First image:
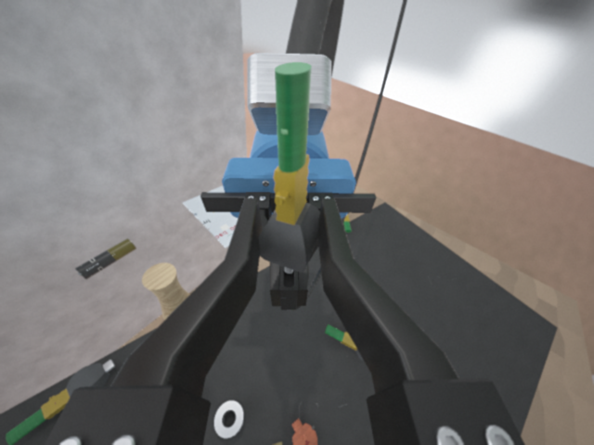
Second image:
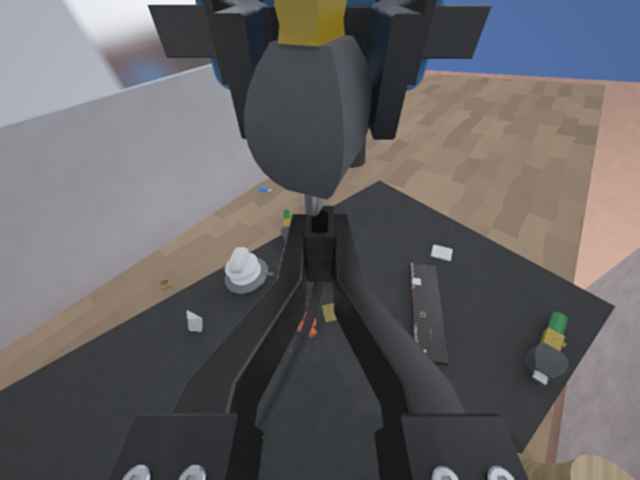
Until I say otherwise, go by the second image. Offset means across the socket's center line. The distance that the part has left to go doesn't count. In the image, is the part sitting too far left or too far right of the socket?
Left

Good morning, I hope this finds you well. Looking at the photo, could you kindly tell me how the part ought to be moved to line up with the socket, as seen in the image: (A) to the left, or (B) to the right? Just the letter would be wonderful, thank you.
B

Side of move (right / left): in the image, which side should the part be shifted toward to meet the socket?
Right

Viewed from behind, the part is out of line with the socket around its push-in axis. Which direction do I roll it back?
Counterclockwise

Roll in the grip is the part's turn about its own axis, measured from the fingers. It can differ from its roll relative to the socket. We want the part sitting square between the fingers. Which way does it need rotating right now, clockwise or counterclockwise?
It needs rotating counterclockwise, by 21°.

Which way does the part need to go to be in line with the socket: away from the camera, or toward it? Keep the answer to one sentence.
It needs to go away from the camera.

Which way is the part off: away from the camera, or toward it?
toward

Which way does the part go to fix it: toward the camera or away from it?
Away from the camera, 1.8 mm.
